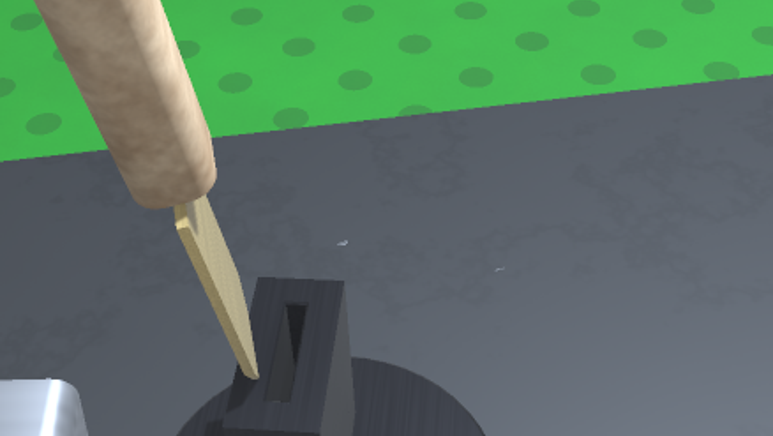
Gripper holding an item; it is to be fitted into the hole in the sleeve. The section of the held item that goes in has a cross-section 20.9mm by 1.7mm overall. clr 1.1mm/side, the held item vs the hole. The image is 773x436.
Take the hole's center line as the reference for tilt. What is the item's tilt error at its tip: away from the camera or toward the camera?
The tip is off by 10° away from the camera.
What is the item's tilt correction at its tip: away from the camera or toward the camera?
The tip needs 10° toward the camera.
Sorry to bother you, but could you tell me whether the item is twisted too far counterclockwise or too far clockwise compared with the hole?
Counterclockwise
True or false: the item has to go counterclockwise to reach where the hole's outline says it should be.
False.
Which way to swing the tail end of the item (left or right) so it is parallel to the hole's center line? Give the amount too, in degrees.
Right, 7 degrees
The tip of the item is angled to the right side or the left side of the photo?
It is angled to the right side.
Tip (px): (251, 345)
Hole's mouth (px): (286, 349)
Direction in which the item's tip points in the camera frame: [0.13, 0.55, 0.83]
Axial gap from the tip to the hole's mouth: 1.4 mm
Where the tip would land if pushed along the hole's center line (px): (251, 350)
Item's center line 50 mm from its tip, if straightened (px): (212, 127)
